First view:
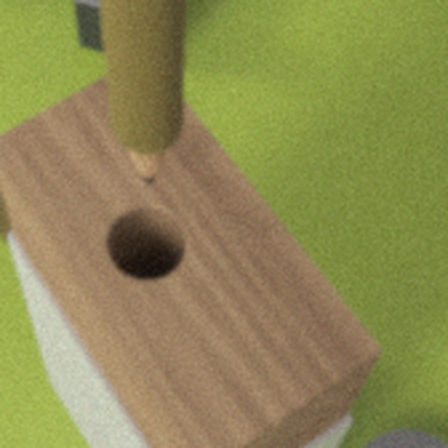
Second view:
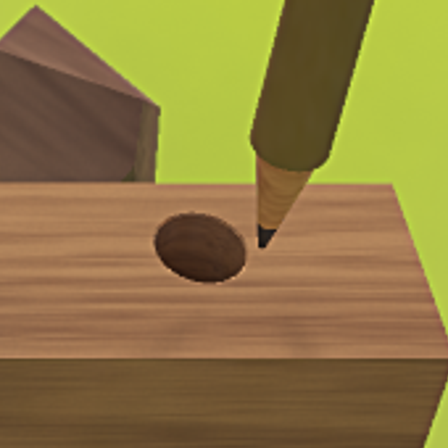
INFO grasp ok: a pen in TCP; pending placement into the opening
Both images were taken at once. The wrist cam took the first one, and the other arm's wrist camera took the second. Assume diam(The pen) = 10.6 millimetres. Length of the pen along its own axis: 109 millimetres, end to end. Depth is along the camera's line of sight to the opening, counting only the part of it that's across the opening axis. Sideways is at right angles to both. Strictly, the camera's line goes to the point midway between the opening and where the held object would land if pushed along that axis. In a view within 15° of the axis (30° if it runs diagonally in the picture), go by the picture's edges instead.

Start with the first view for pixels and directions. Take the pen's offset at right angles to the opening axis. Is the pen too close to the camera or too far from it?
Too far

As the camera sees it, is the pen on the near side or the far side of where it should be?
the far side

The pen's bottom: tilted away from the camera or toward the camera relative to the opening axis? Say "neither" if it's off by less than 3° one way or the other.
neither

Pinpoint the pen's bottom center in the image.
(149, 182)

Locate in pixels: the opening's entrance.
(147, 242)

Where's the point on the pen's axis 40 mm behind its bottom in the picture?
(144, 45)

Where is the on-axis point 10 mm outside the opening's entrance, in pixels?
(146, 216)

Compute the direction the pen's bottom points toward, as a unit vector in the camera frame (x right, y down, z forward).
[0.04, 0.51, 0.86]

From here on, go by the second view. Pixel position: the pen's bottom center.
(261, 246)

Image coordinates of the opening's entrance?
(200, 247)

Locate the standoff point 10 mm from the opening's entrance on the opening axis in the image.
(212, 197)

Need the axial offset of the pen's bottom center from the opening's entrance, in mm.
5.4 mm

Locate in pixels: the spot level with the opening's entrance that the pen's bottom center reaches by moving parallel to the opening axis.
(254, 272)

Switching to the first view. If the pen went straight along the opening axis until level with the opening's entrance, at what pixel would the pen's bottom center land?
(149, 196)

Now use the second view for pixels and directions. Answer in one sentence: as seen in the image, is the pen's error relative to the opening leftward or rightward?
Its error is rightward.

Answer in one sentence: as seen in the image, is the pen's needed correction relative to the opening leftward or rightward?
Its needed correction is leftward.
